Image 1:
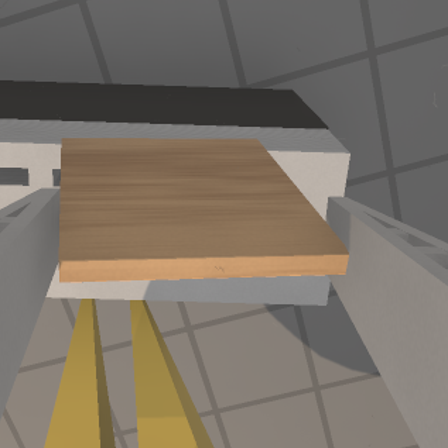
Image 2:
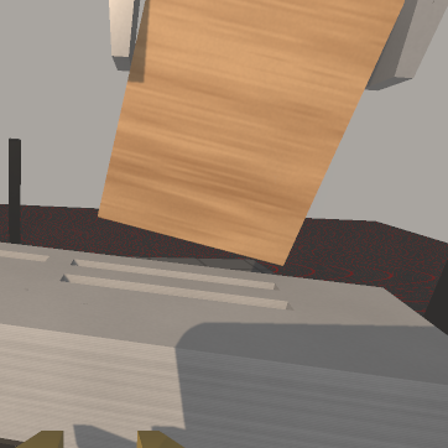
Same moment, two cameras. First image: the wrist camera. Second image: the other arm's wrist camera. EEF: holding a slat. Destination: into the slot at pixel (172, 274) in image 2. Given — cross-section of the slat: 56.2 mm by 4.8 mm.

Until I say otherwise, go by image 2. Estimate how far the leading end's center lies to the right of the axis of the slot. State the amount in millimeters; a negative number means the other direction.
+3.0
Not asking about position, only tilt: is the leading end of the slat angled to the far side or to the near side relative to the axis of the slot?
far side
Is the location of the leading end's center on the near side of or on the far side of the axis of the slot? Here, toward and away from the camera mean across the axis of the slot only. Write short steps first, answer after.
Image 2: leading end at (188, 238), slot at (172, 274)
Image 1: leading end at (161, 146), slot at (146, 180)
Let g be the gap along the axis, d the offset away from image 2's camera, and s the offset to the right in image 2
s ≈ 3.0 mm
In image 2 it looks 11.1 mm out along the axis: 0.95 g + 0.32 d = 11.1
In image 1 it looks -10.2 mm out along the axis: 0.33 g - 0.94 d + 0.02 s = -10.2
Solving: g = 7.2 mm, d = 13.4 mm
So: far side
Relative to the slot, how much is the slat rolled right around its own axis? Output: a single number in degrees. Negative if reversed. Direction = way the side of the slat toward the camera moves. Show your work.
Across its leading end, its midline runs from (98, 215) to (281, 263)
Matched to the slot, that would run from (98, 215) to (280, 262)
So it's rolled about 1° left
So: -1
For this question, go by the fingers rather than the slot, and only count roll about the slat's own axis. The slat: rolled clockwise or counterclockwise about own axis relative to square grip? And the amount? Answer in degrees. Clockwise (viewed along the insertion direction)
clockwise, 1 degree
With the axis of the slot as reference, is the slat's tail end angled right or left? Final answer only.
right
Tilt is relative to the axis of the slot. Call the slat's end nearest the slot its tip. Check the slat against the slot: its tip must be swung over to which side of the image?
Right
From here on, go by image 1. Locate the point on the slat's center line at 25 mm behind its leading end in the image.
(174, 180)
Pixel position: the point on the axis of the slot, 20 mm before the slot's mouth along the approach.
(144, 204)
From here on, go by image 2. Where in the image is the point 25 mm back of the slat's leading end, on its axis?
(217, 153)
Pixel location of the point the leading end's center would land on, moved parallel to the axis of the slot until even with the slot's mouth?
(185, 261)
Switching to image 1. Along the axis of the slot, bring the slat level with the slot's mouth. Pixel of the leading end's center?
(161, 139)
